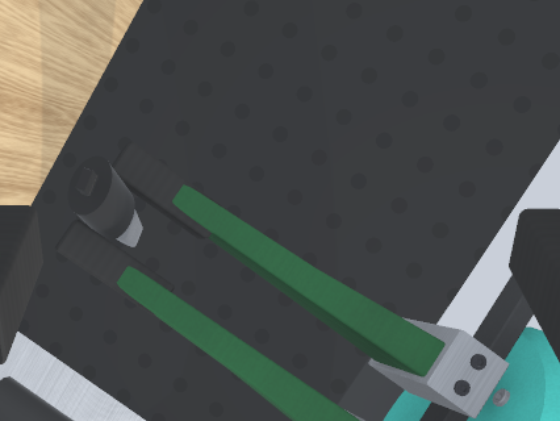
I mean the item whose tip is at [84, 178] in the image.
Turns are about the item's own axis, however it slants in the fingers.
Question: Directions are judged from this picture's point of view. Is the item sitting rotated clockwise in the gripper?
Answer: no
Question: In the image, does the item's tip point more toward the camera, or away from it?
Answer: toward
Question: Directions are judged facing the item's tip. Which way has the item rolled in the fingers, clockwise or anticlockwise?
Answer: anticlockwise
